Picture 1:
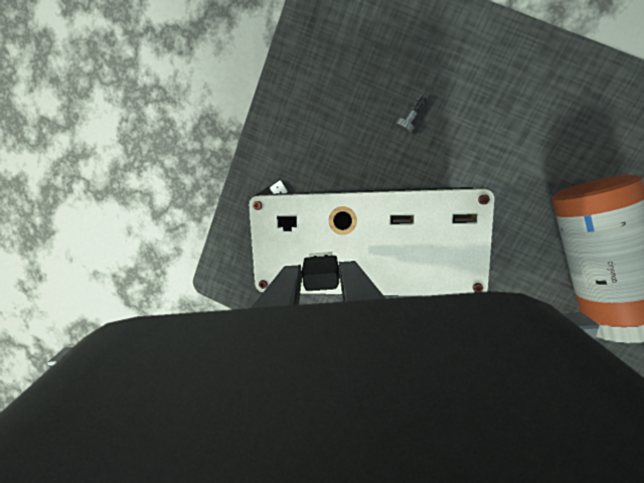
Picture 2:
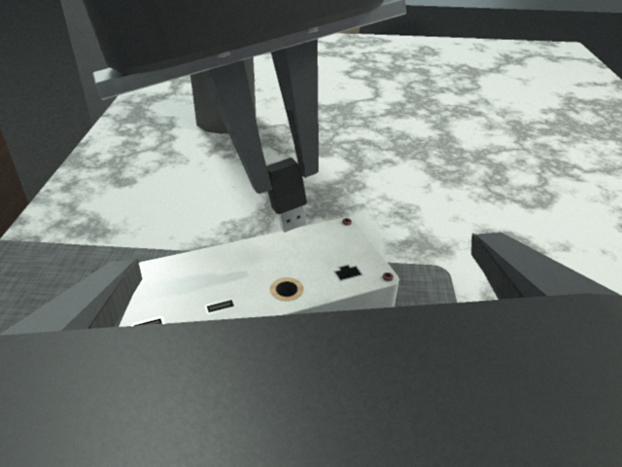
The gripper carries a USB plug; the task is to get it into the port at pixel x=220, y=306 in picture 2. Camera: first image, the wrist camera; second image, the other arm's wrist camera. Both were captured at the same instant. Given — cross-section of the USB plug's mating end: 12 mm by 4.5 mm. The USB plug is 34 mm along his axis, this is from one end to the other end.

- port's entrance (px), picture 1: (401, 219)
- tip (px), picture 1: (321, 256)
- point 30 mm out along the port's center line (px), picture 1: (408, 225)
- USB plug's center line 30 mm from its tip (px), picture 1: (320, 278)
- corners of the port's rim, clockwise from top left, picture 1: (390, 215), (413, 215), (413, 223), (390, 224)
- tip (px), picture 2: (293, 226)
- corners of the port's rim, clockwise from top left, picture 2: (205, 306), (231, 299), (234, 306), (208, 313)
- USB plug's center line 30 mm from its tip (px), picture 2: (282, 172)
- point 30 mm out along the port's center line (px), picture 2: (214, 257)
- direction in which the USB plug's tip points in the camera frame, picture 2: [0.15, 0.81, 0.57]
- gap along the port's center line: 24.2 mm
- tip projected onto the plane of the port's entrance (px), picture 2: (293, 264)
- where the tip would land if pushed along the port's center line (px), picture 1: (327, 247)
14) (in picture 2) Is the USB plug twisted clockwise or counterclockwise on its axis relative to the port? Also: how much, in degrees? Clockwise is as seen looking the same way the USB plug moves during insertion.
counterclockwise, 2°
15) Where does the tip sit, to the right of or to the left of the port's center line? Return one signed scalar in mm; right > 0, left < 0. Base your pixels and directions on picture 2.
36.1
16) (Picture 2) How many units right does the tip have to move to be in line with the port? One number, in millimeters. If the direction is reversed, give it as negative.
-36.1
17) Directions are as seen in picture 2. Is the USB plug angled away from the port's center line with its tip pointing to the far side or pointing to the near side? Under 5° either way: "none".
none
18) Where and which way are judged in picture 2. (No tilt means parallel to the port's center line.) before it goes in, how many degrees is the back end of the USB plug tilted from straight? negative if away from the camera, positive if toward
-4°
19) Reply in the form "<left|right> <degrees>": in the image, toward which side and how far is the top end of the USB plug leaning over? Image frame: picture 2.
left 10
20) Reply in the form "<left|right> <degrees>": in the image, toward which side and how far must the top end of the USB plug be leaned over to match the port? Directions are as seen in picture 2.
right 10
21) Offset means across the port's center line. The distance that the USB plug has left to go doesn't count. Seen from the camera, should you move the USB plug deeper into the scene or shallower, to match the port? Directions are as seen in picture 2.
Shallower
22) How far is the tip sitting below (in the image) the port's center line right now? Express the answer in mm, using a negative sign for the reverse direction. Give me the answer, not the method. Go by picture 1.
17.0
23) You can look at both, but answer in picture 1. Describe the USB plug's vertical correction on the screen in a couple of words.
Move it up
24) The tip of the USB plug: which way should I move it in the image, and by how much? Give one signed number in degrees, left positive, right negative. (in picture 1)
-9°
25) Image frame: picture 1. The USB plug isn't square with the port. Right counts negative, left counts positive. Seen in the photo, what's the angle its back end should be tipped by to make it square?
9°
